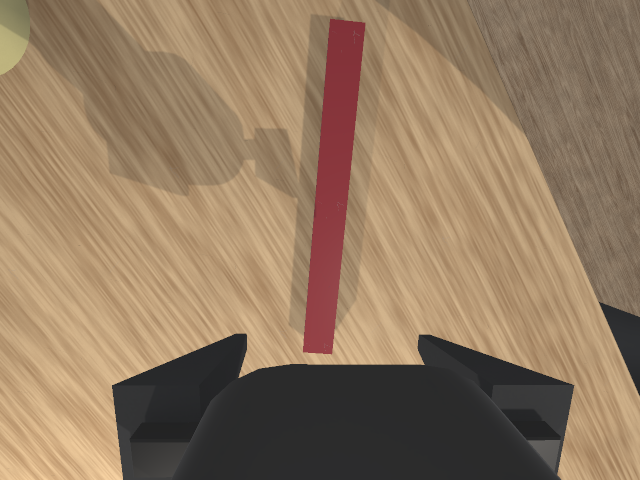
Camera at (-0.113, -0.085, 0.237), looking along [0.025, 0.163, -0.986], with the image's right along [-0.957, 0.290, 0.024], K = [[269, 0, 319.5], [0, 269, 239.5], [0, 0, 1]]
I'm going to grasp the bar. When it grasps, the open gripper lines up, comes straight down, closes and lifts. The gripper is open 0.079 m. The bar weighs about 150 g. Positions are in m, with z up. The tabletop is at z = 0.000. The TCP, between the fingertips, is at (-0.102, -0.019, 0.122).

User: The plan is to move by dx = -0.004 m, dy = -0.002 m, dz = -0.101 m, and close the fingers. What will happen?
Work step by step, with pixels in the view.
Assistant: Open fingertips: (280, 272) and (375, 273)
Their height above the table: 0.021 m
Way in: clear.
The fingers overlap it by 0.005 m from their tips.
Width at the pads: 0.025 m
Once gripped, the pads press on it head-on.
Weight: about 150 g
Center of mass: (330, 202), 0.058 m horizontally from the middle of where it's gripped
The pads can hold that.
Answer: It's held firmly, and lifts cleanly.

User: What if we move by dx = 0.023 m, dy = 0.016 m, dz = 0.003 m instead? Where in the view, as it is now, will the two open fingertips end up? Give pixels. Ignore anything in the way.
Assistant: (210, 390) and (382, 390)

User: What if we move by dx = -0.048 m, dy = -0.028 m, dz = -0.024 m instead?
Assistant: (326, 244) and (475, 246)
